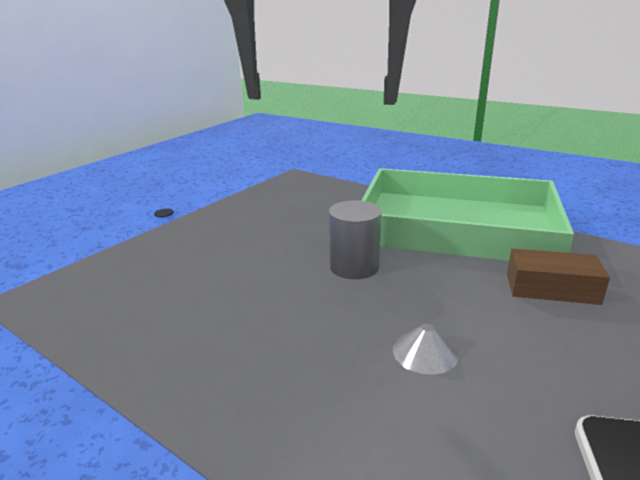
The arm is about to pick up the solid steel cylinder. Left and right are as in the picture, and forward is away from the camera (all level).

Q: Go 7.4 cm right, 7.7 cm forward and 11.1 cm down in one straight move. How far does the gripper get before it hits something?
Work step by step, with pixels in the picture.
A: Path of the gripper's tip: (319, 101) to (402, 206)
Height above the table: 13.9 cm to 2.8 cm
Nothing is in the way.
Answer: All the way
